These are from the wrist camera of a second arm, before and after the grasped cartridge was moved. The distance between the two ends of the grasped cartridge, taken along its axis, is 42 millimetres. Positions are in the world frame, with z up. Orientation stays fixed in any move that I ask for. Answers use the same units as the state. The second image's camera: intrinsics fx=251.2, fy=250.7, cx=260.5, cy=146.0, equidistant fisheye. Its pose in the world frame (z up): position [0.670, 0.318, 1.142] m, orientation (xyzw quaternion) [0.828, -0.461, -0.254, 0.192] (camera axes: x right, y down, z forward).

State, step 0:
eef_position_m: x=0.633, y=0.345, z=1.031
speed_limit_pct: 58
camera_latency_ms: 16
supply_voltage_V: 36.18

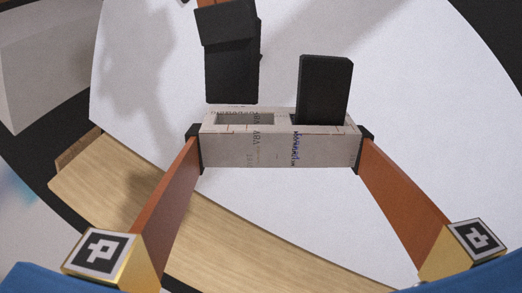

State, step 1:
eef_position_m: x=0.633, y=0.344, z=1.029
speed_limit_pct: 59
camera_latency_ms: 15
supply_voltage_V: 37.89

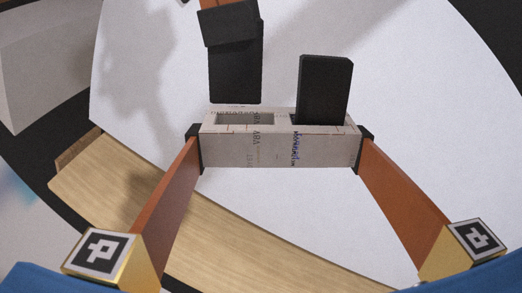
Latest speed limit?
59%
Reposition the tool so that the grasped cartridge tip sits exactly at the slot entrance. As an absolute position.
x=0.627, y=0.336, z=1.028
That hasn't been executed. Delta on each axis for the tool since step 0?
x=0.000, y=-0.001, z=-0.002
